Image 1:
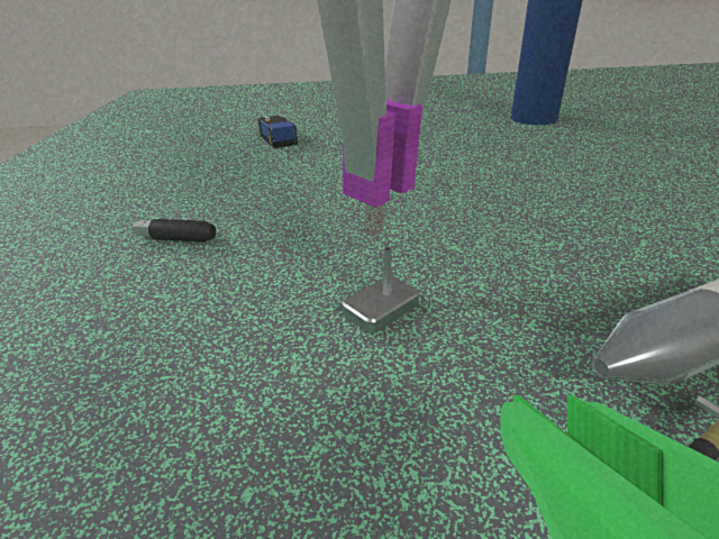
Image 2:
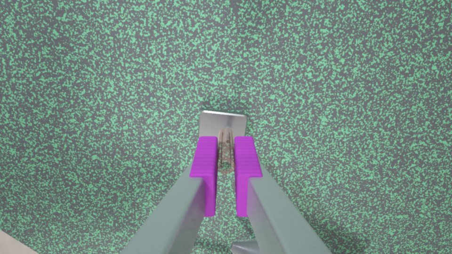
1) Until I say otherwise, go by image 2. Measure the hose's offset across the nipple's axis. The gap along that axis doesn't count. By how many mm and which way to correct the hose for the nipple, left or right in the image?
1.1 mm right
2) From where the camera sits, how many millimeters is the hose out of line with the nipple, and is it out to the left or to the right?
1.1 mm, to the left
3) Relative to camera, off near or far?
Near
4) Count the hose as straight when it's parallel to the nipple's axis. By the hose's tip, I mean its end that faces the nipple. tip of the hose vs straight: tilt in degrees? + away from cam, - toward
-4°
